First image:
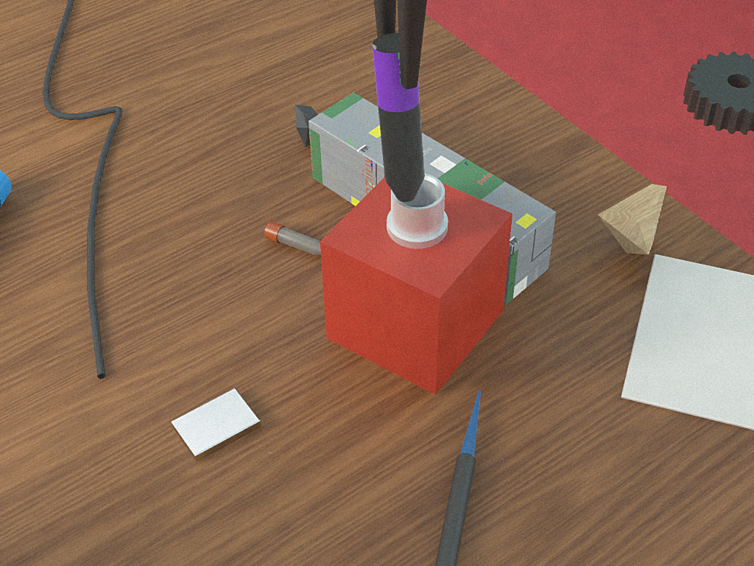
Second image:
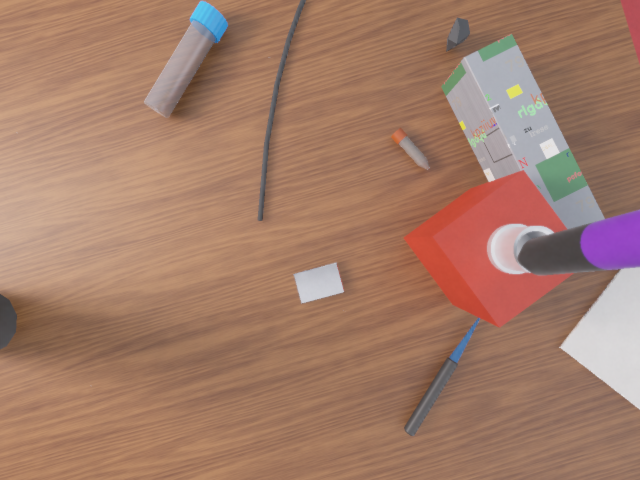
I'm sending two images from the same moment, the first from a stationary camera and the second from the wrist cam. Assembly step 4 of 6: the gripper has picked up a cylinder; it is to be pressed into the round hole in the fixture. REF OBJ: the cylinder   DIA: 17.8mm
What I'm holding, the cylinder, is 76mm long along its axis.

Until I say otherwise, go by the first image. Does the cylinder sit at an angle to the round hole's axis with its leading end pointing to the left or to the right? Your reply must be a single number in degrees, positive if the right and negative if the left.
4.2
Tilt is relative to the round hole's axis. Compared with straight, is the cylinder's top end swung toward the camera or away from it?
The top end is swung away from the camera.
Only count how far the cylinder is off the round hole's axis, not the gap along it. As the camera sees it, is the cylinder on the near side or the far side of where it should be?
the near side
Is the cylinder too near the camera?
Yes
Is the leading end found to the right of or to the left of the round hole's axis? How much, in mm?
left, 5 mm
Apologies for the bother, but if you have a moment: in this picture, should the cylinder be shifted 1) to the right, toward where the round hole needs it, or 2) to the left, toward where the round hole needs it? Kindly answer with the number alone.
1
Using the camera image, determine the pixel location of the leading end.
(406, 196)
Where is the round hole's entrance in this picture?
(417, 190)
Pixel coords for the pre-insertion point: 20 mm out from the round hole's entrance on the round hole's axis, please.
(418, 157)
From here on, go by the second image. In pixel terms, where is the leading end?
(526, 259)
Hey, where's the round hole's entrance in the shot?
(537, 249)
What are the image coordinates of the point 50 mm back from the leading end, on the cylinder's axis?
(608, 244)
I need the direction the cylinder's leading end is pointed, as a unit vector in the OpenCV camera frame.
[0.02, 0.16, 0.99]
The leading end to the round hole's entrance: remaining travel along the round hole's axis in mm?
3 mm
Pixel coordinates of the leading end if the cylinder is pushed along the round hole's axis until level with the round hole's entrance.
(522, 258)
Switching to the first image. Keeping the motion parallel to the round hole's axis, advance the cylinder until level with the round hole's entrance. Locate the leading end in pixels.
(406, 201)
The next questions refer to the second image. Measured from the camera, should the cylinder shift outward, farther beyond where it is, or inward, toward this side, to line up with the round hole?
Outward
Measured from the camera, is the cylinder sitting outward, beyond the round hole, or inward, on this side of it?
Inward
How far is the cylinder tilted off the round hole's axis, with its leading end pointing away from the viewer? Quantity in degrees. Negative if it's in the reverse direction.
1.6
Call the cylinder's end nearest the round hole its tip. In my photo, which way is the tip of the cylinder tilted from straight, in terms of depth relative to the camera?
Away from the camera
